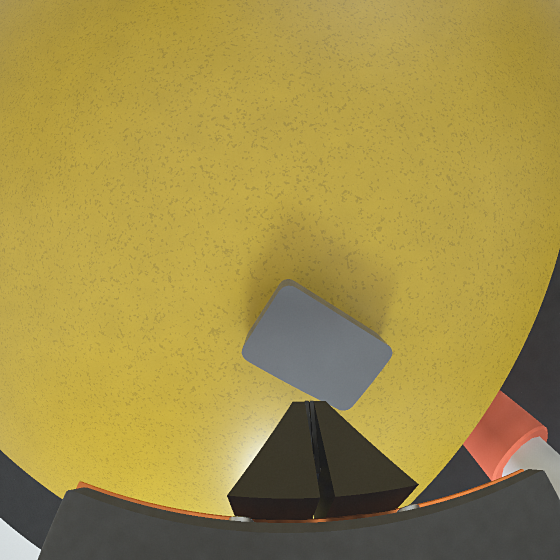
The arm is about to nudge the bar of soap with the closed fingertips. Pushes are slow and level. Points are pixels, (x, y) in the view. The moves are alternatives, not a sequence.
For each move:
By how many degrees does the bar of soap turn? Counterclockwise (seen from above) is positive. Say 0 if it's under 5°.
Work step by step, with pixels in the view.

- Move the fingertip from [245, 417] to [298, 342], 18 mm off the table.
Center of mass: [317, 347]
Looking along the push, its line passes 14 mm left of the center of mass.
Pushing on the left turns it clockwise.
Answer: -24

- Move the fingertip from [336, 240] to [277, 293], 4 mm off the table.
Center of mass: [317, 347]
Looking along the push, its line passes 43 mm right of the center of mass.
Pushing on the right turns it counterclockwise.
Answer: 33

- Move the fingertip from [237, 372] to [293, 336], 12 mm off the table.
Center of mass: [317, 347]
Looking along the push, its line passes 15 mm left of the center of mass.
Pushing on the left turns it clockwise.
Answer: -27

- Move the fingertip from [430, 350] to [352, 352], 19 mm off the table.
Center of mass: [317, 347]
The line of the push goes through the center of mass.
That leaves almost no lever to turn it.
Answer: 0
